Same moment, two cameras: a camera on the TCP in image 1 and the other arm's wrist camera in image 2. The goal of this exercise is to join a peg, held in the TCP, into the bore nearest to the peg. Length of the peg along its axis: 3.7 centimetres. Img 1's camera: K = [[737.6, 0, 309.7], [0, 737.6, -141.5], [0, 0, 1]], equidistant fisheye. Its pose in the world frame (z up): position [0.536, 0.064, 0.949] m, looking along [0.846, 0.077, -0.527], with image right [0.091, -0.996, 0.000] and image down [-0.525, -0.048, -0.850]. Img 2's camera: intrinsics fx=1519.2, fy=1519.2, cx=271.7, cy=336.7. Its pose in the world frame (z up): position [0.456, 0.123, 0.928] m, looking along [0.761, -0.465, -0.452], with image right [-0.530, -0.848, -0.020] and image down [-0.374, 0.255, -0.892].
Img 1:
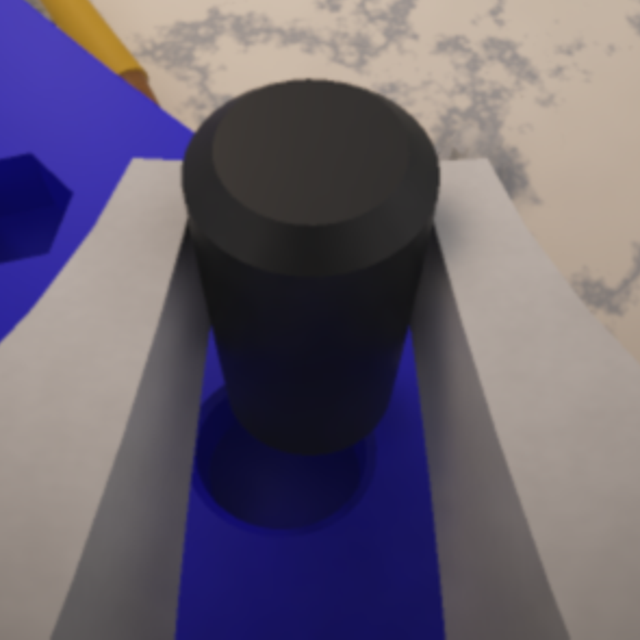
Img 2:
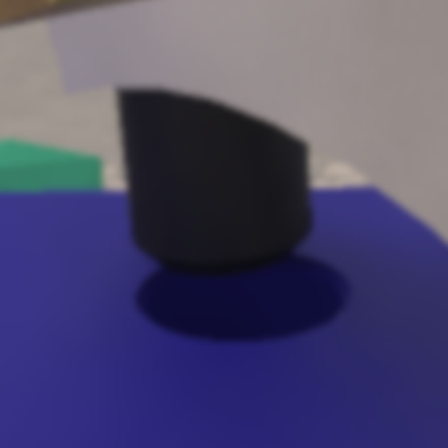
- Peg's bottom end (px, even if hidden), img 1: x=309, y=389
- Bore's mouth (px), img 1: x=280, y=451
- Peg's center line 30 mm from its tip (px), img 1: x=310, y=219
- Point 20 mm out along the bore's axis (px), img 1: x=270, y=393
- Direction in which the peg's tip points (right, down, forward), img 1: [0.00, 0.89, 0.46]
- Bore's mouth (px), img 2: x=243, y=292
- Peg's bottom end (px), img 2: x=224, y=253
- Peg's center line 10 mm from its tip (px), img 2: x=214, y=136
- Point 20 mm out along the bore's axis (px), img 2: x=236, y=47
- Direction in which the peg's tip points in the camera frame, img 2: [0.07, 0.92, 0.39]
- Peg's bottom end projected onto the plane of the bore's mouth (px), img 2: x=224, y=259
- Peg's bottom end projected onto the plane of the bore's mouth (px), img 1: x=309, y=391
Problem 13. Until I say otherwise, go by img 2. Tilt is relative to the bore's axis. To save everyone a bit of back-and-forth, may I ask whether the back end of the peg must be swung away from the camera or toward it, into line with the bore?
Toward
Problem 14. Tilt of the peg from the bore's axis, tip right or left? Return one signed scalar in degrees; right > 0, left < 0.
2.6
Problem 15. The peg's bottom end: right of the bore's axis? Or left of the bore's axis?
Left
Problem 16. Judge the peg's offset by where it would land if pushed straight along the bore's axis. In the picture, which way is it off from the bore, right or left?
left
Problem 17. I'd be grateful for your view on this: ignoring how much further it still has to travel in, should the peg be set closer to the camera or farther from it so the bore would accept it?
closer
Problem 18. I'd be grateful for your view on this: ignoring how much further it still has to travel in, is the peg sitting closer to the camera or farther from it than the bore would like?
farther
